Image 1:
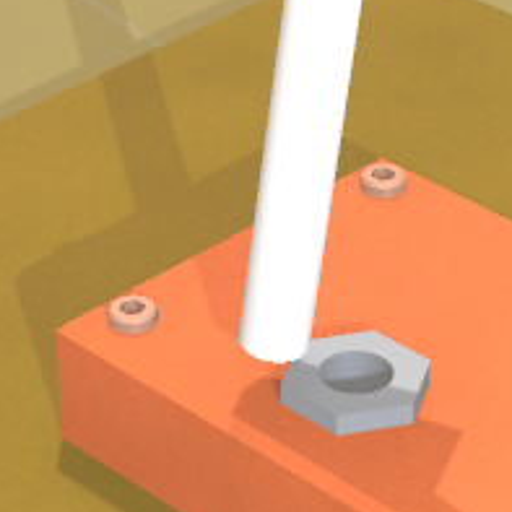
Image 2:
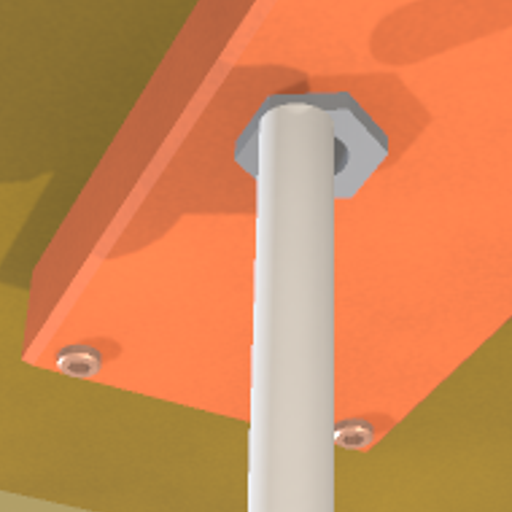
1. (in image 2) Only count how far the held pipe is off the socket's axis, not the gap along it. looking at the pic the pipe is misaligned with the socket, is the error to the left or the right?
to the left
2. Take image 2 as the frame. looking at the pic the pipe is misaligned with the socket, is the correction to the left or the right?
to the right
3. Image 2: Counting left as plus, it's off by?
1.3 mm
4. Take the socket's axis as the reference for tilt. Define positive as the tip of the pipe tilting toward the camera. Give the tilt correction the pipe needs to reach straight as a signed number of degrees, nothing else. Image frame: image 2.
-8
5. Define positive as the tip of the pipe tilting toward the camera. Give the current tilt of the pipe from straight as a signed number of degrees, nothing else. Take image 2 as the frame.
8
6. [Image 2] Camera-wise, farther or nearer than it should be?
Nearer
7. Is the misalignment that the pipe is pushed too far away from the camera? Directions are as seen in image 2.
No
